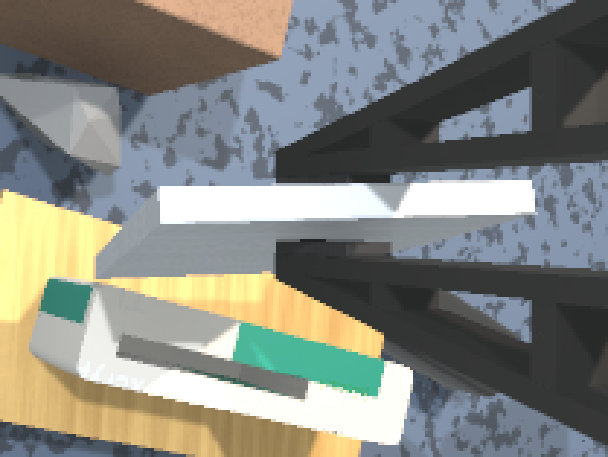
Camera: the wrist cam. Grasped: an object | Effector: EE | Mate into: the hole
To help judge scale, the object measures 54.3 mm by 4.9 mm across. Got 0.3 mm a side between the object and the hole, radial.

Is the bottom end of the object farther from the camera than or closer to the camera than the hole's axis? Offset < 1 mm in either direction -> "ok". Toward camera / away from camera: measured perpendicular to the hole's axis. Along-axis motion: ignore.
closer

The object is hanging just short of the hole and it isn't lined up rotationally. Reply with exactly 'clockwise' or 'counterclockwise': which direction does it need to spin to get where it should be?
clockwise

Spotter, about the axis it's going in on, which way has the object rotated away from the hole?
Counterclockwise

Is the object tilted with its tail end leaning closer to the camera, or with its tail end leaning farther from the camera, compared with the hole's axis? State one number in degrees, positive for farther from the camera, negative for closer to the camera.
-18

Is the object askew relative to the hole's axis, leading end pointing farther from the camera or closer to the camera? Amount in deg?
18° farther

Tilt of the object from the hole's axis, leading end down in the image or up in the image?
down
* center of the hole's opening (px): (219, 369)
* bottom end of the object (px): (214, 264)
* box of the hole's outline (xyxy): [115, 333, 310, 401]
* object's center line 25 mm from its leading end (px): (245, 250)
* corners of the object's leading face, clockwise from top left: (94, 257), (327, 249), (328, 270), (95, 279)
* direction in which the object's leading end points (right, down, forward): [-0.18, 0.17, 0.97]
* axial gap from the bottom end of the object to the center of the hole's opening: 9 mm
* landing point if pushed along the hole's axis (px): (194, 262)
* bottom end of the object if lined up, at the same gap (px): (240, 375)
